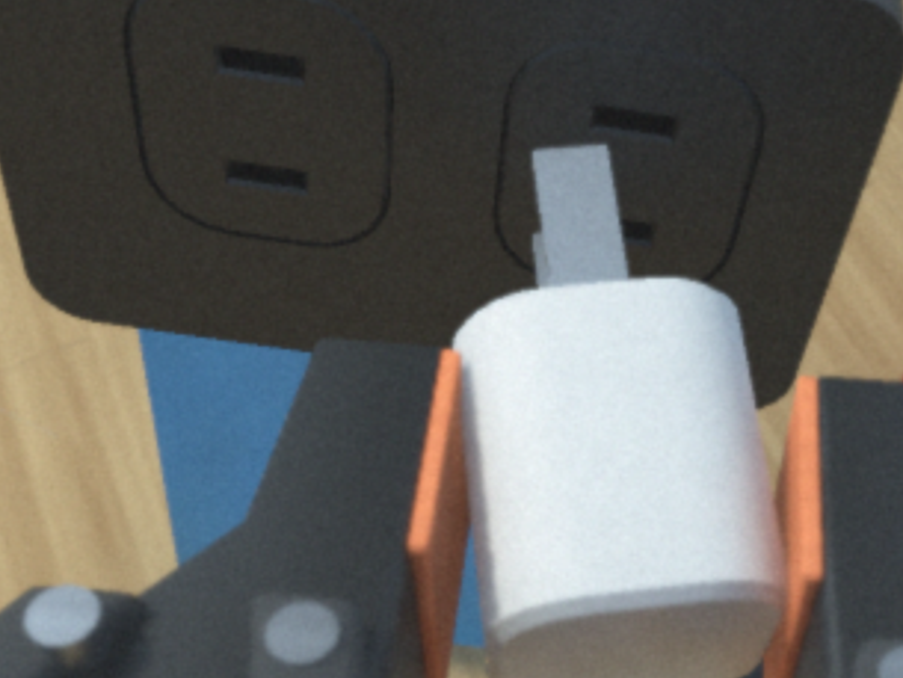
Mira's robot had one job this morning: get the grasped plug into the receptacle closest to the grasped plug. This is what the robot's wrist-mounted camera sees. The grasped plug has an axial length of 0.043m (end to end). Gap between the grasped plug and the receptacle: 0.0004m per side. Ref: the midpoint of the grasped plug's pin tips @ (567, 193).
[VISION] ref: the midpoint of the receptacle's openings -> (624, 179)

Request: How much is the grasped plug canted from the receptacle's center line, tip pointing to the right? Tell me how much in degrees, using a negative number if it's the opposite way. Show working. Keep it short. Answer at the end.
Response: Tip at (567, 193)
30 mm back along its center line: (613, 502)
If it were straight, that would be at (535, 454)
The difference has a component of 82.1 px to the right
At about 12.67 px/mm, that's 82.1 / 12.67 = 6.5 mm
Its tail end leans asin(6.5 / 30) = 13° that way, so its tip points to the left
Final answer: -13

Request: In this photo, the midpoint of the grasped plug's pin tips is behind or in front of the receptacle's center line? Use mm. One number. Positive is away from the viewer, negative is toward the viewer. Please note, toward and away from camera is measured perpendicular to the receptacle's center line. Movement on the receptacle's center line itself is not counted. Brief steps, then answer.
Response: Tip at (567, 193), receptacle at (624, 179)
Gap along the axis ≈ 5.1 mm
Pushed straight in, it lands at (571, 155)
Its miss has a component of 17.5 px toward the viewer
Scale that way ≈ 8.55 px/mm
Offset = 17.5 / 8.55 = 2.0 mm
Final answer: -2.0

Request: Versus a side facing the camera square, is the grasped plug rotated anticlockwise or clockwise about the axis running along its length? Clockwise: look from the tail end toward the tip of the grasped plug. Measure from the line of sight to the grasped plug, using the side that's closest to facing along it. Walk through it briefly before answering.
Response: Across its tip, its midline runs from (532, 196) to (602, 190)
Square to the camera, that would run from (532, 198) to (602, 187)
So it's rolled about 6° clockwise
Final answer: clockwise

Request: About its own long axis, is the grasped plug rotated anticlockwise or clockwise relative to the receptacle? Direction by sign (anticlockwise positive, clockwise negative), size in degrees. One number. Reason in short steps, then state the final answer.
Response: Across its tip, its midline runs from (532, 196) to (602, 190)
Matched to the receptacle, that would run from (532, 193) to (602, 192)
So it's rolled about 6° anticlockwise
Final answer: 6

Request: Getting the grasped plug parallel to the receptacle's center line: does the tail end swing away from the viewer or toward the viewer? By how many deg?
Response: toward, 14°

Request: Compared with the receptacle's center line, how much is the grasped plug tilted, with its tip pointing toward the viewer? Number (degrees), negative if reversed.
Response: 14

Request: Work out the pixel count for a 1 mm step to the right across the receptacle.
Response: 10.8

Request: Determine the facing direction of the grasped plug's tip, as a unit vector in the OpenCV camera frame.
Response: [-0.14, -0.92, 0.37]
